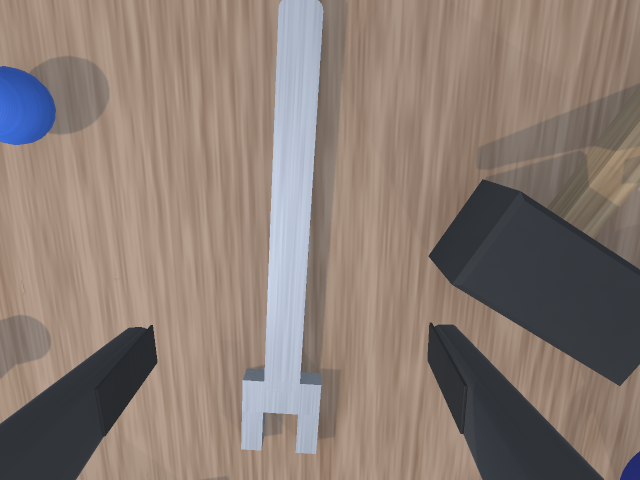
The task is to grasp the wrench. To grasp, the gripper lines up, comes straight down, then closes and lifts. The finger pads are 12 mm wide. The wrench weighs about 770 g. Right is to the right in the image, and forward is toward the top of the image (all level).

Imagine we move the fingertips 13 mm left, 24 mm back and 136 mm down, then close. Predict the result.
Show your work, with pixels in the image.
Open fingertips: (222, 271) and (352, 270)
Their height above the table: 6 mm
Way in: clear.
The fingers overlap it by 7 mm from their tips.
Width at the pads: 23 mm
Once gripped, the pads press on it about 5° from head-on.
Weight: about 770 g
Center of mass: (288, 272), 1 mm horizontally from the middle of where it's gripped
The pads can hold that.
Answer: It's held firmly, and lifts cleanly.
